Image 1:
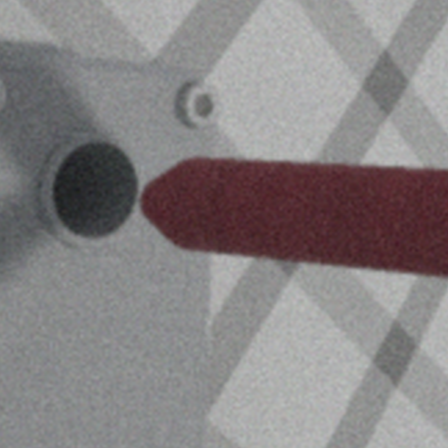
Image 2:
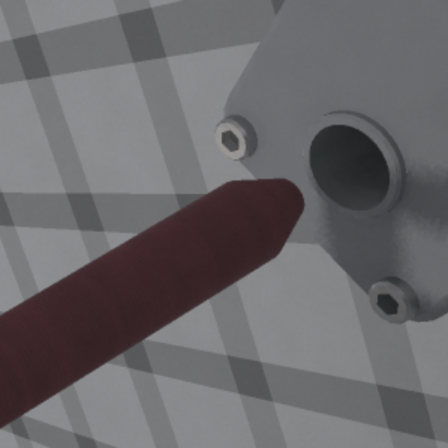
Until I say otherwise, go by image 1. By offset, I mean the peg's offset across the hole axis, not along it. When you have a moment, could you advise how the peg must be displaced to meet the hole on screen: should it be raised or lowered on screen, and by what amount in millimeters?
Raised, 1 mm

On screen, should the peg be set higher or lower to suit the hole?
higher

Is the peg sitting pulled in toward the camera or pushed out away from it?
Pushed out away from the camera, 1 mm.

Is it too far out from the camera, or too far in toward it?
Too far out from the camera, 1 mm.

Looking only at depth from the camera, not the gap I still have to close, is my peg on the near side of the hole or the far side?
It's on the far side.
